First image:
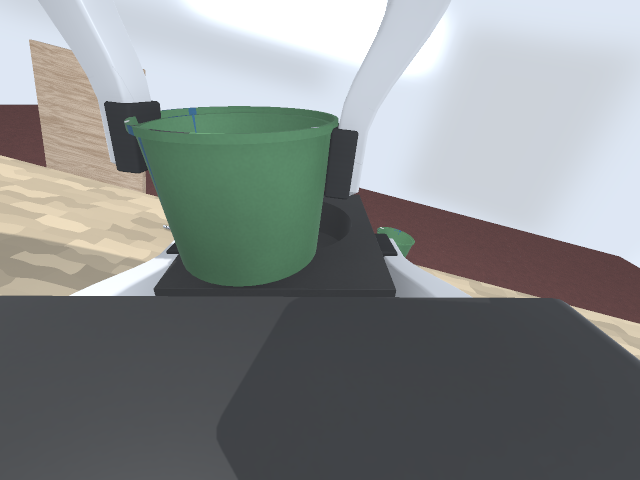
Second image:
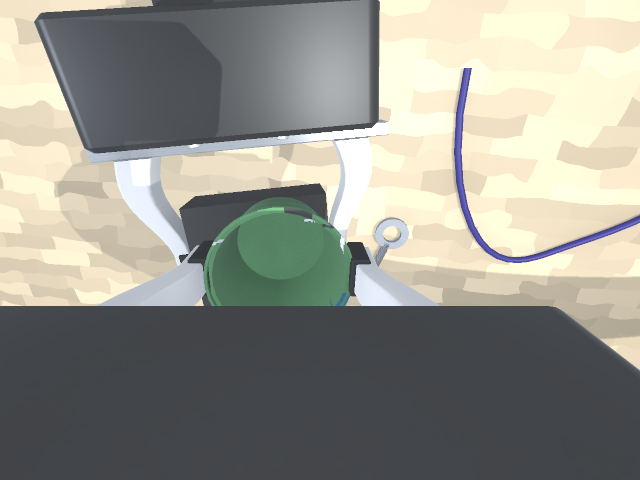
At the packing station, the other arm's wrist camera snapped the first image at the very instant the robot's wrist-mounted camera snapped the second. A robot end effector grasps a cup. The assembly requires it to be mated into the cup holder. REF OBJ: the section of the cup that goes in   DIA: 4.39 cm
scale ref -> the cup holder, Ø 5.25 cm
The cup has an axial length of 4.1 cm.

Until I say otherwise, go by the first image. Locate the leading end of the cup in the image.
(251, 246)

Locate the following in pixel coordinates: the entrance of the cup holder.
(288, 220)

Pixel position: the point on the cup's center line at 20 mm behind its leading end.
(246, 190)

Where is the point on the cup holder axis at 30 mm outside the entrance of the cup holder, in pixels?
(286, 146)

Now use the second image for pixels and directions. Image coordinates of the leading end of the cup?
(281, 240)

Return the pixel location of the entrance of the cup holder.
(267, 286)

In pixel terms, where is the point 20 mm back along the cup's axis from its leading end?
(281, 256)

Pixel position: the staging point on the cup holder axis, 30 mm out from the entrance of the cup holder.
(263, 319)

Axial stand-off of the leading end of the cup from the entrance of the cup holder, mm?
1.7 mm

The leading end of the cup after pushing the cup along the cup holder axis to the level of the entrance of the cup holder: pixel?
(281, 239)

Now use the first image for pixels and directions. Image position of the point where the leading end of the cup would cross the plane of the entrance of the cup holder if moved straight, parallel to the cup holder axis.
(252, 251)

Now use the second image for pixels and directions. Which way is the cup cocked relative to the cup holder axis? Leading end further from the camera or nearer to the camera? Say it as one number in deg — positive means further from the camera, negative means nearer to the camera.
0

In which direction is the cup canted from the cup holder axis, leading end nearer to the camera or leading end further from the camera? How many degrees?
0 deg

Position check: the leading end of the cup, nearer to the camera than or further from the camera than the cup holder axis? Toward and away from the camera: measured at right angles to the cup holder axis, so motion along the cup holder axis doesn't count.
nearer

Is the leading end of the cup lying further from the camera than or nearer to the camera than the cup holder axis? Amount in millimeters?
26.5 mm nearer

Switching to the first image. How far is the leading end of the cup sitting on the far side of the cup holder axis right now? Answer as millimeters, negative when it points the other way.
-23.3

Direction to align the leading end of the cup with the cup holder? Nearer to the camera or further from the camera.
further
